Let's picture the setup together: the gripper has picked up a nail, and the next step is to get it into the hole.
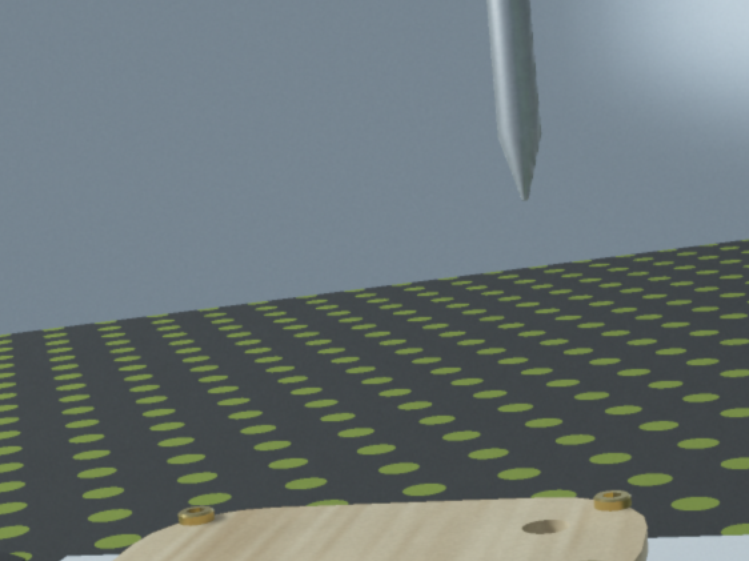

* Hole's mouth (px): (545, 526)
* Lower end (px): (525, 200)
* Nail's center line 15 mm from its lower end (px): (515, 84)
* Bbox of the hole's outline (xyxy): [521, 519, 570, 534]
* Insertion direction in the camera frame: [0.09, 0.97, 0.23]
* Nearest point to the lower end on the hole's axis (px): (519, 199)
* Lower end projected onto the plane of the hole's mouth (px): (552, 531)
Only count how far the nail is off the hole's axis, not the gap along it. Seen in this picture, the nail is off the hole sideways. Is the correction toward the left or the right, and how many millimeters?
Toward the left, 0.8 mm
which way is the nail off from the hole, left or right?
right
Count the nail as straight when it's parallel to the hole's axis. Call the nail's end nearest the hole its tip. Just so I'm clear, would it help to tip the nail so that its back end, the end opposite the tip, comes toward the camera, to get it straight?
Yes
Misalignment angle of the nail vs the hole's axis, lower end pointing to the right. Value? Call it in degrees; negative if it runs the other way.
0.2
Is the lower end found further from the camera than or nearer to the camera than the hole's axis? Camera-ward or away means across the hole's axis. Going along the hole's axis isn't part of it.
Nearer
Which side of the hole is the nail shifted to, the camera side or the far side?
The camera side, 2.3 mm.
